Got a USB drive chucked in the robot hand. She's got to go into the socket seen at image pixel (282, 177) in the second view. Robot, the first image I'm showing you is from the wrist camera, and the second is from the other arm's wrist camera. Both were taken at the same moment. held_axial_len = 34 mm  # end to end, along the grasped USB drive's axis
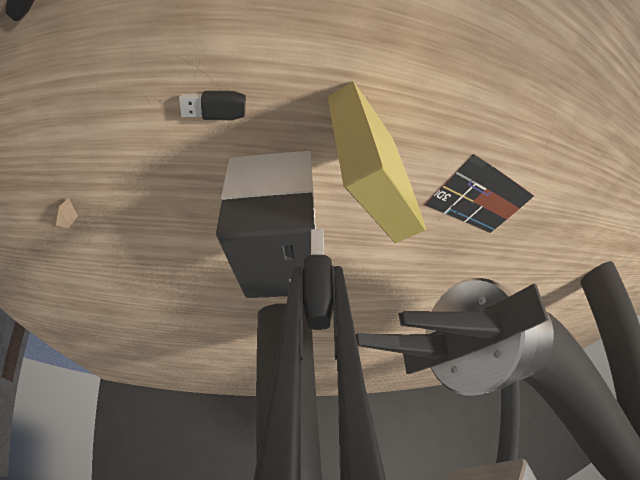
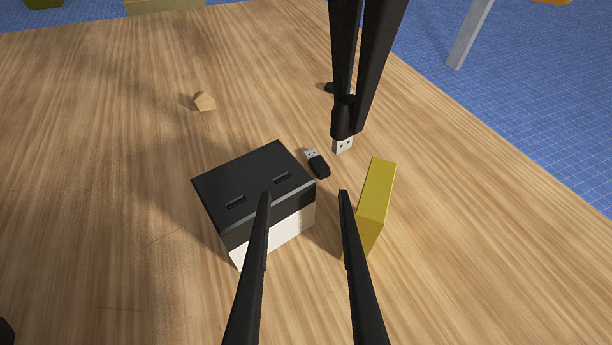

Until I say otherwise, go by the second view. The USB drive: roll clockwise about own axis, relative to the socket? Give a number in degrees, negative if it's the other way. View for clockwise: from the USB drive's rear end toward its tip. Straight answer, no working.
-0.2

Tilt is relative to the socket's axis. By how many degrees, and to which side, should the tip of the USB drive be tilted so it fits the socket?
1.9° to the left

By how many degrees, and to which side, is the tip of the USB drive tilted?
1.9° to the right

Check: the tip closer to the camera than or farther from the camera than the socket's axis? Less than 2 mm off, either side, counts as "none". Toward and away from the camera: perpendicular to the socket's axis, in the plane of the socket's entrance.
Farther

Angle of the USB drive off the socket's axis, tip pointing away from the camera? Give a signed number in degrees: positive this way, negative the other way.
-2.3

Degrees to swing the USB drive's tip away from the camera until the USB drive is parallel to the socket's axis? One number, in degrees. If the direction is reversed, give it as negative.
+2.3
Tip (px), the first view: (317, 238)
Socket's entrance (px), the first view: (288, 252)
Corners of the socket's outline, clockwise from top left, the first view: (282, 245), (292, 245), (294, 259), (285, 259)
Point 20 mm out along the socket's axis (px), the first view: (289, 288)
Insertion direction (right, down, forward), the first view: [-0.06, -0.81, 0.59]
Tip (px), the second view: (341, 149)
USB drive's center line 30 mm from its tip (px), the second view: (346, 106)
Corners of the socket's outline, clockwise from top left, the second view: (272, 179), (288, 170), (292, 175), (276, 184)
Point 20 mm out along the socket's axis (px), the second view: (280, 156)
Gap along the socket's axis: 18.2 mm
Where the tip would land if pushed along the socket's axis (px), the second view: (338, 168)
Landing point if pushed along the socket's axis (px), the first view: (315, 203)

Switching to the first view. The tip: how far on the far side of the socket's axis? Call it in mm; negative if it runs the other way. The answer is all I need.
-34.6

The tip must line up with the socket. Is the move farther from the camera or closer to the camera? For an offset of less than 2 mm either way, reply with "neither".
Farther
